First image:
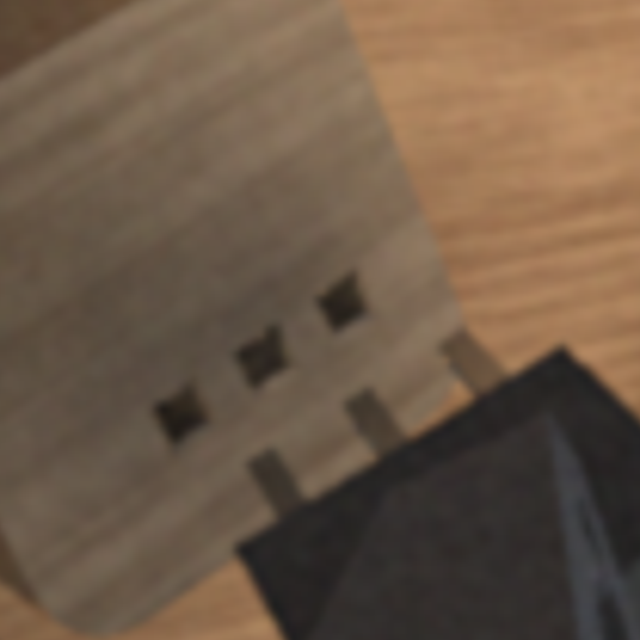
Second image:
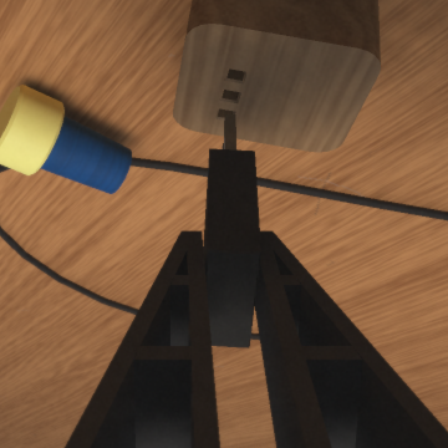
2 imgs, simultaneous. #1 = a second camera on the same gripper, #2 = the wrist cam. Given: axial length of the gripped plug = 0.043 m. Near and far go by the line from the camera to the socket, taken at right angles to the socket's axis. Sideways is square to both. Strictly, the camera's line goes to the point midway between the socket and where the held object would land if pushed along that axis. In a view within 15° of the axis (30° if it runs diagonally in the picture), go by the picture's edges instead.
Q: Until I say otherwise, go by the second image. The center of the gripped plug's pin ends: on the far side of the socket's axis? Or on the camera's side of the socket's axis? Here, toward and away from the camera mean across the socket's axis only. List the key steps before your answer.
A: The second image: leading end at (227, 147), socket at (230, 96)
The first image: leading end at (362, 407), socket at (266, 360)
Let g be the gap along the axis, d the offset away from the second image's camera, and s the offset to the right in the second image
s ≈ 0.8 mm
In the second image it looks 11.4 mm out along the axis: 0.8 g + 0.6 d = 11.4
In the first image it looks 0.4 mm across the axis (down is positive): -0.84 d - 0.54 s = 0.4
Solving: g = 15.0 mm, d = -1.0 mm
=> Camera's side

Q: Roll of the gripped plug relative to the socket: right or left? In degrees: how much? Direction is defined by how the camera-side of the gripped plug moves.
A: 6° left

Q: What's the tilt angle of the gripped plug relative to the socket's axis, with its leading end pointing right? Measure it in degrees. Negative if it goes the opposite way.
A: -5

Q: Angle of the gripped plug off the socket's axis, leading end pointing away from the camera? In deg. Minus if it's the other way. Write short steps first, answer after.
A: If it were straight, the gripped plug would be seen about 57° from end-on
It's seen about 39° from end-on
Its back end leans 57 - 39 = 18° towards the camera, so its leading end points away from the camera
=> 18

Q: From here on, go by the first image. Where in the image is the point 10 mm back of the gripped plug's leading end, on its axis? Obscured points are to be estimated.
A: (402, 460)

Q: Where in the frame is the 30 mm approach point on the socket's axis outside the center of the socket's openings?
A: (505, 460)

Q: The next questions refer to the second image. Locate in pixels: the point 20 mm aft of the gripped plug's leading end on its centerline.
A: (228, 209)

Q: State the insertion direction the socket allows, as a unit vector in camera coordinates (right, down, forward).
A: [0.14, -0.77, 0.62]

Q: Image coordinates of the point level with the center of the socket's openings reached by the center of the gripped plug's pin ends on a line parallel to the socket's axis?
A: (233, 94)

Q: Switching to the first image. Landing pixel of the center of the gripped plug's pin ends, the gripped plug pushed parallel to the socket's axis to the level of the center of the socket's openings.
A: (252, 360)

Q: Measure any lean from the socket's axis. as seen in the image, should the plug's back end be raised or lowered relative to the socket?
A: it should be raised.

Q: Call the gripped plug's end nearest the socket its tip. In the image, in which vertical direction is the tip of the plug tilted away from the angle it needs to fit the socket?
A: Up
